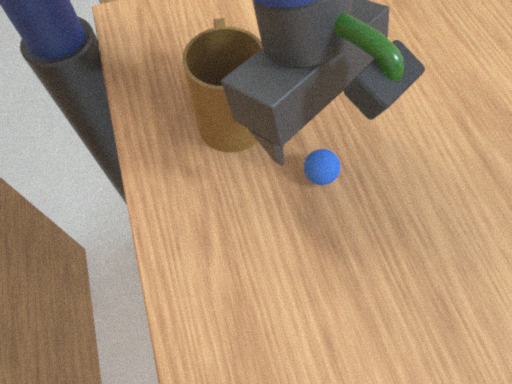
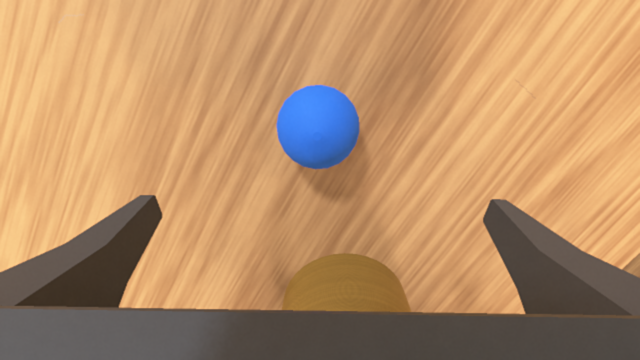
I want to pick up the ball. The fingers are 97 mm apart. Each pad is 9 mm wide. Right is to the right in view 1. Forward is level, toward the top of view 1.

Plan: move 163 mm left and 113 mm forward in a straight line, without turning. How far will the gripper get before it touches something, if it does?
About 137 mm
